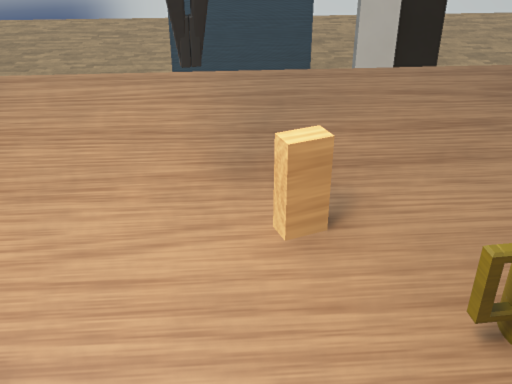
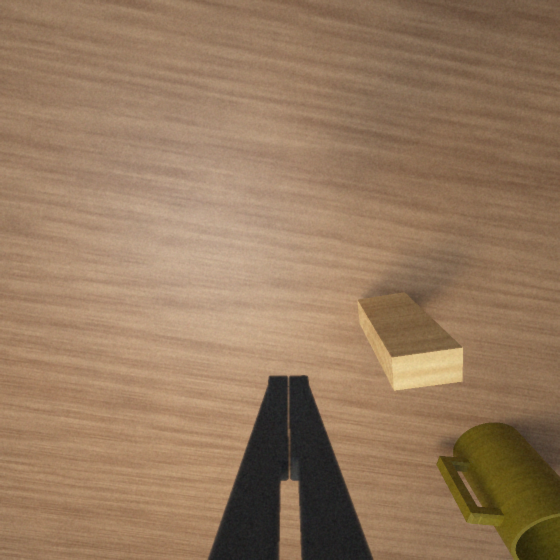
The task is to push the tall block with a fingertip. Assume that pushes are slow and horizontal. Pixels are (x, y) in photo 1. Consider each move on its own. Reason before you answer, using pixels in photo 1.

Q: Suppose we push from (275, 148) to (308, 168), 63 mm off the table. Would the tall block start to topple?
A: Center of mass: (302, 183)
The push is 63 mm up, and the edge of the base is 13 mm past the center of mass.
Tipping takes table friction over about 0.2, and most tables have more.
Answer: Yes

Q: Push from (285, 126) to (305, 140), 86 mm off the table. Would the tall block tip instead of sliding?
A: Center of mass: (302, 183)
The push is 86 mm up, and the edge of the base is 12 mm past the center of mass.
Tipping takes table friction over about 0.1, and most tables have more.
Answer: Yes.
